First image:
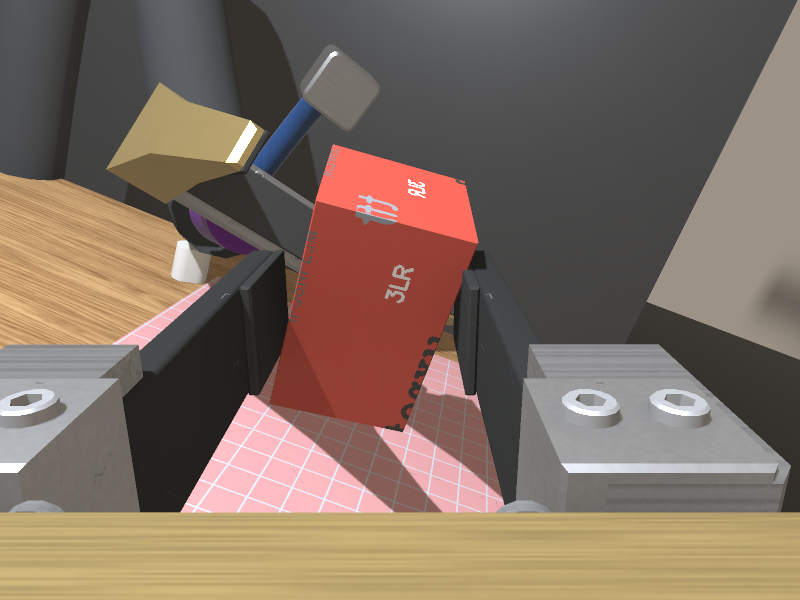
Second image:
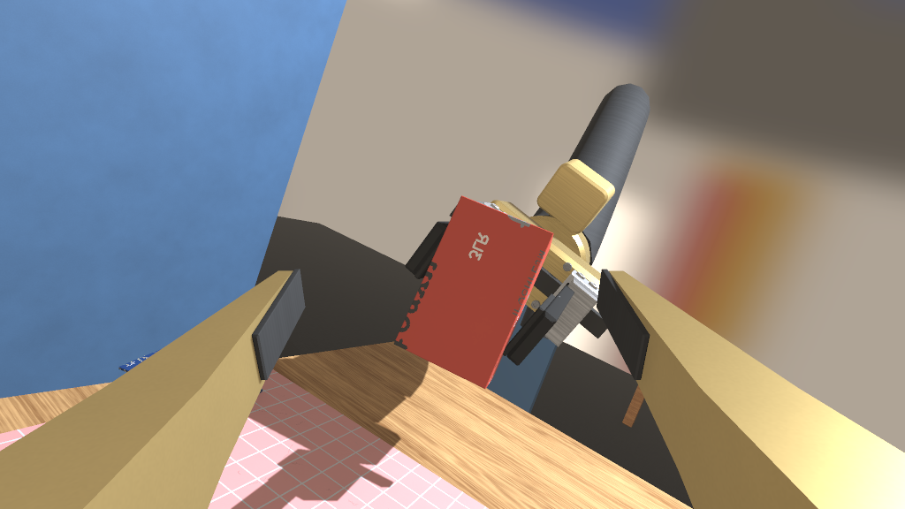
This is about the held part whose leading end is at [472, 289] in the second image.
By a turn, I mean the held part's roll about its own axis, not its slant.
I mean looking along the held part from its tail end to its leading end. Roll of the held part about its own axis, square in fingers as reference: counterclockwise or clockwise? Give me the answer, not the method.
clockwise

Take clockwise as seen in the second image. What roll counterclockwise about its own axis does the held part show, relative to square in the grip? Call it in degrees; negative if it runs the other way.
16

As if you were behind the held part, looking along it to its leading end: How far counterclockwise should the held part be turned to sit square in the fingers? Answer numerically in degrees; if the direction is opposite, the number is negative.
16
